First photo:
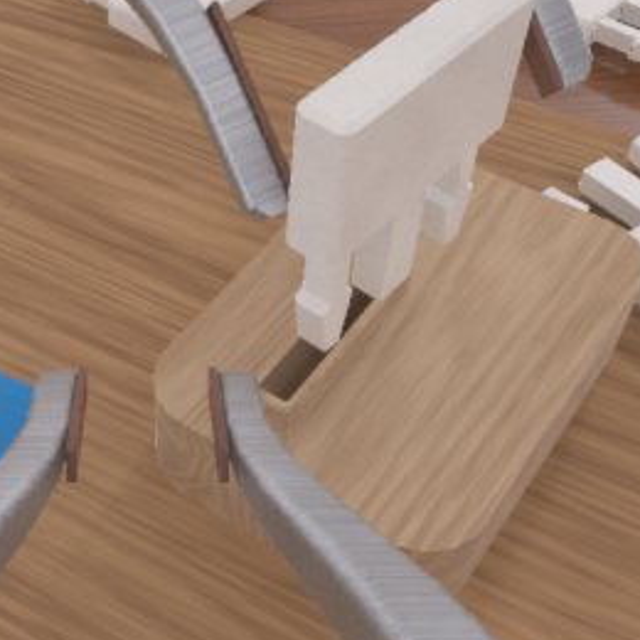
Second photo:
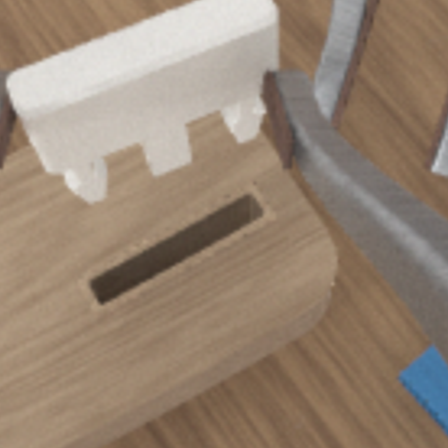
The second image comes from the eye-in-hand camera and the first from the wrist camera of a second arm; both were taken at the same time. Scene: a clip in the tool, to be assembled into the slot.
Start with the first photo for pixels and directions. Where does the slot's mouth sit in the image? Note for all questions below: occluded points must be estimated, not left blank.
[331, 324]
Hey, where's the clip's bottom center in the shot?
[379, 281]
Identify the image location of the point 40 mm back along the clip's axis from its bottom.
[421, 56]
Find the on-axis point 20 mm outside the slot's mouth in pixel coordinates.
[343, 240]
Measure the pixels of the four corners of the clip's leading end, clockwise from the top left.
[295, 333], [429, 217], [458, 233], [324, 352]
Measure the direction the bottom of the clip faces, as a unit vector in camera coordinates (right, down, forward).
[0.03, 0.64, 0.77]
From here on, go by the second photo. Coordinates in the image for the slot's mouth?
[176, 248]
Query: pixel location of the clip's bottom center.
[168, 158]
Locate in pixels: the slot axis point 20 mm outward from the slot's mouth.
[167, 215]
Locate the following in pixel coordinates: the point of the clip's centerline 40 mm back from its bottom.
[143, 53]
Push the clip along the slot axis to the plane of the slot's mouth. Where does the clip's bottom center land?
[177, 197]
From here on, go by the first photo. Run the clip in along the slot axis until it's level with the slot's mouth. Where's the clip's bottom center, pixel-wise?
[363, 368]
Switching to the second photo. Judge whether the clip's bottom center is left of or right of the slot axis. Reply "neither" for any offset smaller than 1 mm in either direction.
right
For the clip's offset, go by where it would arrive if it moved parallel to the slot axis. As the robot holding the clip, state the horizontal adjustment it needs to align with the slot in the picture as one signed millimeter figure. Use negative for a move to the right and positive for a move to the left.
+2.5 mm
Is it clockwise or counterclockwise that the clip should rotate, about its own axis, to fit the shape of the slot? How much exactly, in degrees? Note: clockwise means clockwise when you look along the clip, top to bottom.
counterclockwise, 7.2°
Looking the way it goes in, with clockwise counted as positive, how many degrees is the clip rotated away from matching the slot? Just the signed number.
+7.2
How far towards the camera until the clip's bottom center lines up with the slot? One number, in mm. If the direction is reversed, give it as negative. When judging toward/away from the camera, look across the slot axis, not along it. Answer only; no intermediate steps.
10.5
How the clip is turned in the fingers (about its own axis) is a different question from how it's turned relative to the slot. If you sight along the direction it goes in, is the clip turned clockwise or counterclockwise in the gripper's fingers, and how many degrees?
Counterclockwise, 21.0 degrees
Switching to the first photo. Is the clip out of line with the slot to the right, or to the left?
right
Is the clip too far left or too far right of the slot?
right
